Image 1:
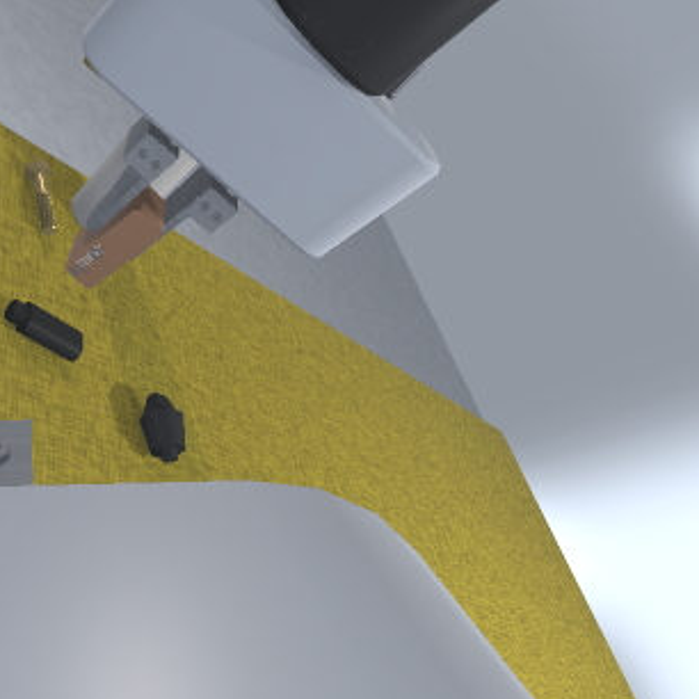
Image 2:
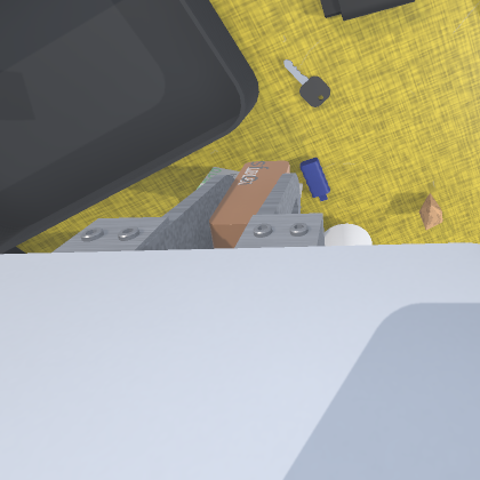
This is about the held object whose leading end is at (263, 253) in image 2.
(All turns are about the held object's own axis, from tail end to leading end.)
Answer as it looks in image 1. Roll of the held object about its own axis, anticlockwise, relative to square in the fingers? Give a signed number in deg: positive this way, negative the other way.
-4.1
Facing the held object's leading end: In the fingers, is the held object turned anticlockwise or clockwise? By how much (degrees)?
Clockwise, 4.1°
